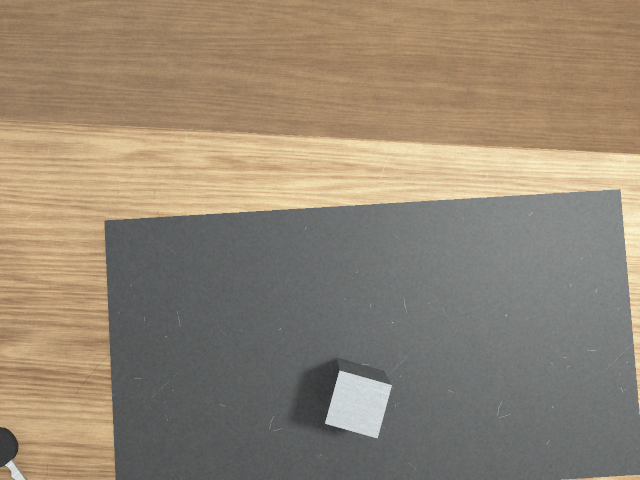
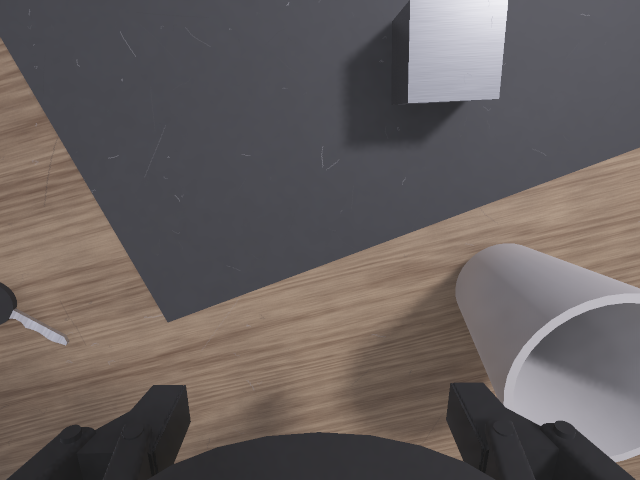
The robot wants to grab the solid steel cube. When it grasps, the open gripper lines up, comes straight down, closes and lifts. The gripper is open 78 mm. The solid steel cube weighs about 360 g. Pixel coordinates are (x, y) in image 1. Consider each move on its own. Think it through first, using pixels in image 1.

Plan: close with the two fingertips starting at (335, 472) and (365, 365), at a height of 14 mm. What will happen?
Way in: clear.
The fingers overlap it by 22 mm from their tips.
Width at the pads: 35 mm
Once gripped, the pads press on it head-on.
Weight: about 360 g
Center of mass: (356, 395), 2 mm horizontally from the middle of where it's gripped
The pads can hold that.
Answer: It's held firmly, and lifts cleanly.

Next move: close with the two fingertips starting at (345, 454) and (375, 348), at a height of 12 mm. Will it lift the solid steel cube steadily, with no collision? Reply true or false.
Way in: clear.
The fingers overlap it by 24 mm from their tips.
Width at the pads: 36 mm
Once gripped, the pads press on it head-on.
Weight: about 360 g
Center of mass: (356, 395), 5 mm horizontally from the middle of where it's gripped
The pads can hold that.
Answer: true

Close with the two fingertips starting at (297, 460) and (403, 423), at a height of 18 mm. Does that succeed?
Way in: clear.
The fingers overlap it by 18 mm from their tips.
They meet a corner or a slope.
That's too steep for friction to hold.
Answer: No

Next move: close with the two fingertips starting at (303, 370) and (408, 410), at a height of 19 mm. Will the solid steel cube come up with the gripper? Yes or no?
Way in: clear.
The fingers overlap it by 17 mm from their tips.
Width at the pads: 36 mm
Once gripped, the pads press on it about 5° from head-on.
Weight: about 360 g
Center of mass: (356, 395), 4 mm horizontally from the middle of where it's gripped
The pads can hold that.
Answer: Yes

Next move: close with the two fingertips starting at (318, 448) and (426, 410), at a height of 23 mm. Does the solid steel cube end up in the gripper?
Way in: clear.
The fingers overlap it by 13 mm from their tips.
They meet a corner or a slope.
That's too steep for friction to hold.
Answer: No.

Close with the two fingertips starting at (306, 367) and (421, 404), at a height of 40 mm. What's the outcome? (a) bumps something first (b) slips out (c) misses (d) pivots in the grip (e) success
Way in: clear.
Between the pads: nothing. They close 4 mm short of it.
Answer: c

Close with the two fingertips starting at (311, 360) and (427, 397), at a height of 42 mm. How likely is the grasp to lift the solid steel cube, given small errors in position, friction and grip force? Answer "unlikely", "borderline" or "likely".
Way in: clear.
Between the pads: nothing. They close 6 mm short of it.
Answer: unlikely
